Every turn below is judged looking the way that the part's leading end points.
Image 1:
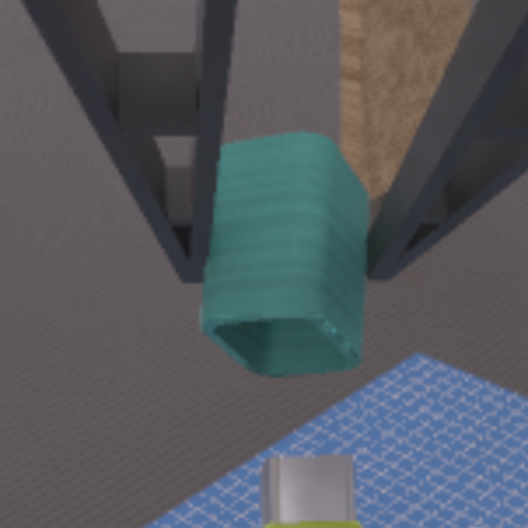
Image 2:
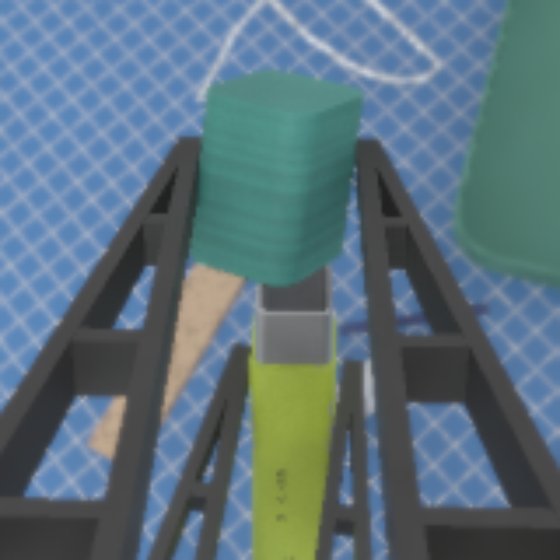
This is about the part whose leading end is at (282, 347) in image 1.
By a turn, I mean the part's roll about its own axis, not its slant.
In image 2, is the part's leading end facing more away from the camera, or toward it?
away
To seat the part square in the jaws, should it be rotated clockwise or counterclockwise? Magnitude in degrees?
counterclockwise, 27.2°
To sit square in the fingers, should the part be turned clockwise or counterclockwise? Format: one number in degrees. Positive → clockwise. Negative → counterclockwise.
-27.2
